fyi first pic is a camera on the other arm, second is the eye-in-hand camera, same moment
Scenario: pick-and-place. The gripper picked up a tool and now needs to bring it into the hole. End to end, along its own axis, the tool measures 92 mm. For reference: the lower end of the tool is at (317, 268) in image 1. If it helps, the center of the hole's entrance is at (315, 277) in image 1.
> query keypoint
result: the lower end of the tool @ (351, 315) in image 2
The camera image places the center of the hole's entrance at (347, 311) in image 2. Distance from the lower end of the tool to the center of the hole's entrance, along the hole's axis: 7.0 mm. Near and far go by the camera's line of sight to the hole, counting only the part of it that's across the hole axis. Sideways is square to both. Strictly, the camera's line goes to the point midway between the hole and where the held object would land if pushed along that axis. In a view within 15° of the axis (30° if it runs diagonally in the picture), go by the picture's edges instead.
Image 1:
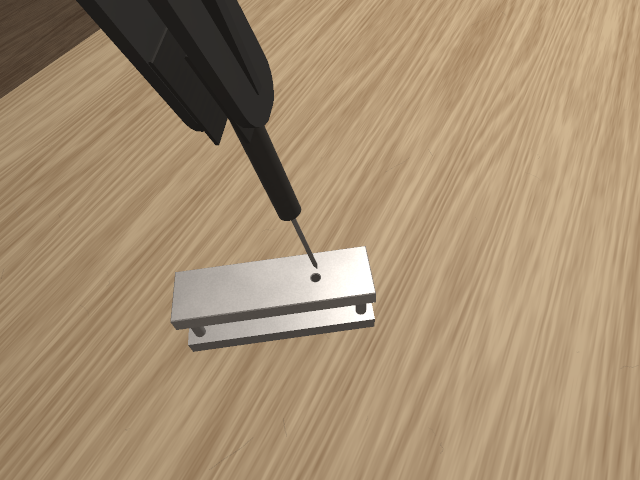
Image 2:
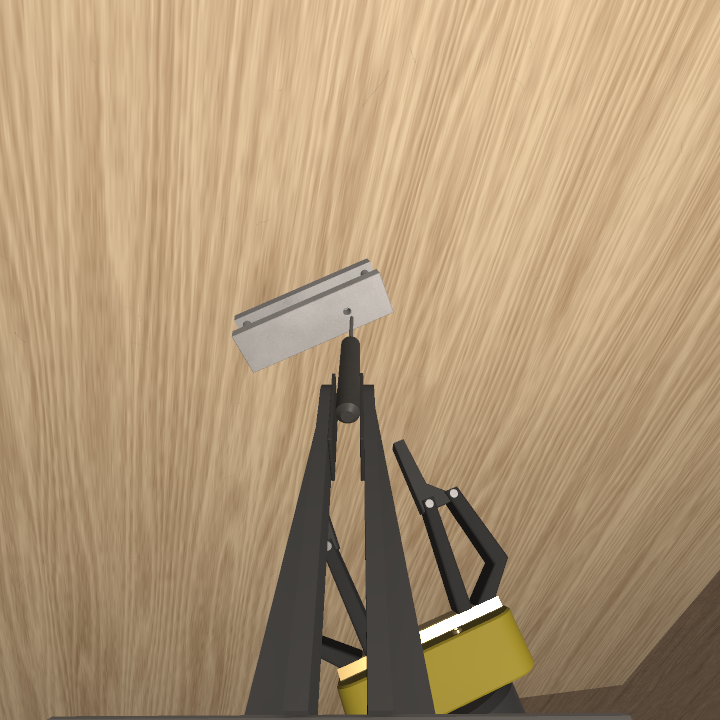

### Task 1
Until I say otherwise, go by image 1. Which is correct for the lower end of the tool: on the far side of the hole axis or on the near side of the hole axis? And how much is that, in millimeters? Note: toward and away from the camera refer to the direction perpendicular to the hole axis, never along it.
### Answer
near side, 0.2 mm
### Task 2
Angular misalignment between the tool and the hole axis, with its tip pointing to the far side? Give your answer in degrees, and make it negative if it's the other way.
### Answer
-4
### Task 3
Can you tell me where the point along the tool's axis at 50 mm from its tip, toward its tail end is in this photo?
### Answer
(275, 182)
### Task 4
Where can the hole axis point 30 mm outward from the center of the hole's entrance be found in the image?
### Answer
(308, 235)
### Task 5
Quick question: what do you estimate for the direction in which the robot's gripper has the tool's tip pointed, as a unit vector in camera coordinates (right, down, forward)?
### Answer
[0.27, 0.61, 0.74]
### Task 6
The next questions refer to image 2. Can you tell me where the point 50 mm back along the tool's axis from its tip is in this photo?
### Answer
(349, 359)
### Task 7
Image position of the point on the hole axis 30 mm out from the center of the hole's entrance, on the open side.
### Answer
(358, 334)
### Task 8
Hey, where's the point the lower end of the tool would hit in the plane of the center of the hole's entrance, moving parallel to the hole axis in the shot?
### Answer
(349, 311)
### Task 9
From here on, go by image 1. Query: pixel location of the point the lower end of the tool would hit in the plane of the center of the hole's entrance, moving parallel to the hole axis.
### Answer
(318, 277)
